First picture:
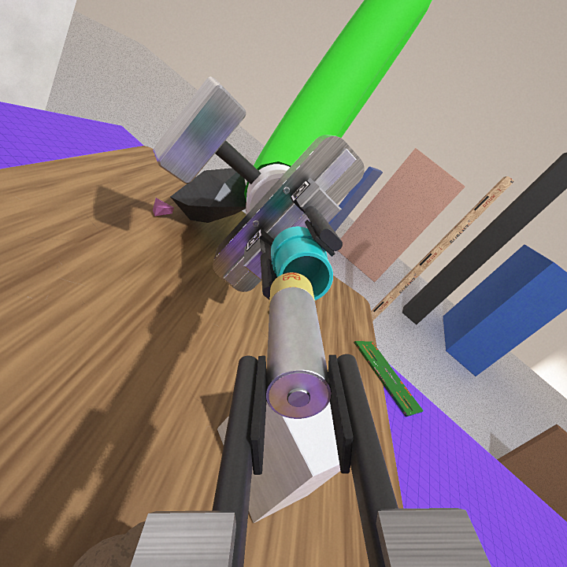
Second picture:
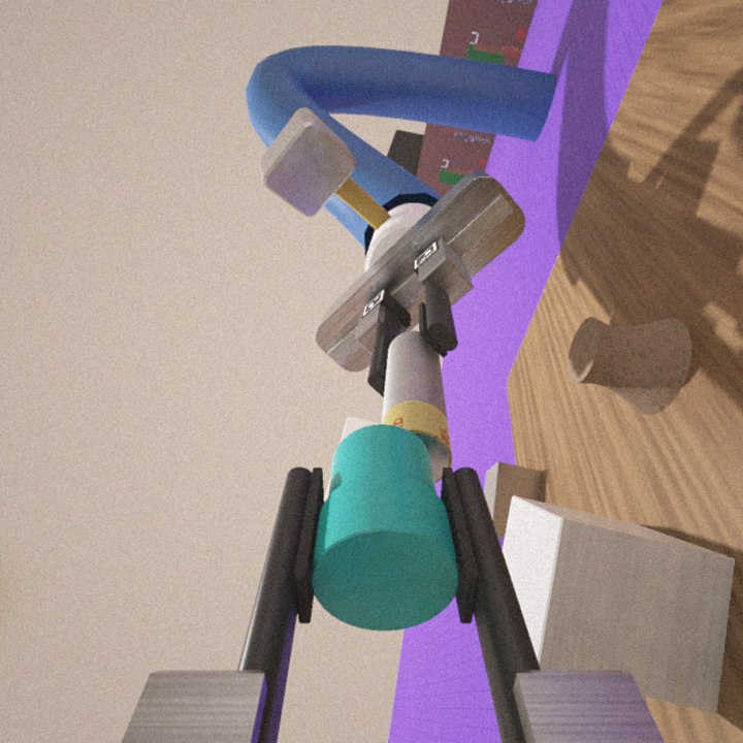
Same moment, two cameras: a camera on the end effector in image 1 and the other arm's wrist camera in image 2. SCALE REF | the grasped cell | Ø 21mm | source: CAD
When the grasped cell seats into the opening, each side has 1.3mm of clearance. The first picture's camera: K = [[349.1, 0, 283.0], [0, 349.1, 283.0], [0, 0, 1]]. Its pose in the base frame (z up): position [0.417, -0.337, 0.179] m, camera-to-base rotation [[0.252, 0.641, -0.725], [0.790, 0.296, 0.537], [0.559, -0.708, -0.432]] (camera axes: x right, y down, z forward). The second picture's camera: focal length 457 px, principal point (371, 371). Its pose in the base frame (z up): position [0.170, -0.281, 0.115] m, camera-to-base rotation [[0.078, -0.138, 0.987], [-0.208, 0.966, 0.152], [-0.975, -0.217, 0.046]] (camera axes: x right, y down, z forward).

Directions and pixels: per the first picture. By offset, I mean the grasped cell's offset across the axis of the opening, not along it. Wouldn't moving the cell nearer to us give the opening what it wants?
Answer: Yes
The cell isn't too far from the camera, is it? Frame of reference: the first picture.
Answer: Yes, it is.
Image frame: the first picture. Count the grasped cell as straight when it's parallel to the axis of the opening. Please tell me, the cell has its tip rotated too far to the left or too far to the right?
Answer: Too far to the right.
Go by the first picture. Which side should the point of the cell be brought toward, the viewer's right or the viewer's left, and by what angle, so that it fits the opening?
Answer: The viewer's left, 4°
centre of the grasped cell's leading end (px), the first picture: (291, 291)
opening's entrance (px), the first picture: (305, 278)
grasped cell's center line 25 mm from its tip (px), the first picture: (293, 318)
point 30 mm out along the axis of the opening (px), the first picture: (315, 307)
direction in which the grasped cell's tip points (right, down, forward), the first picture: [-0.01, -0.45, 0.89]
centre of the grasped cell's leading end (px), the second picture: (415, 460)
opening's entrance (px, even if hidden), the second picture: (381, 464)
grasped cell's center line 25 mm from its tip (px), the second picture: (414, 412)
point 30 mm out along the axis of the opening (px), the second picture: (379, 409)
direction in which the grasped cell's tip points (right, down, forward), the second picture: [-0.07, 0.47, -0.88]
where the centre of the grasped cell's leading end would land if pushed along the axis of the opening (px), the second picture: (415, 462)
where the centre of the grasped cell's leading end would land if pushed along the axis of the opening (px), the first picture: (291, 290)
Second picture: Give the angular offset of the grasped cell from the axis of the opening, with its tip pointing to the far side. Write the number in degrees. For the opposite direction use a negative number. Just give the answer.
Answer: 1
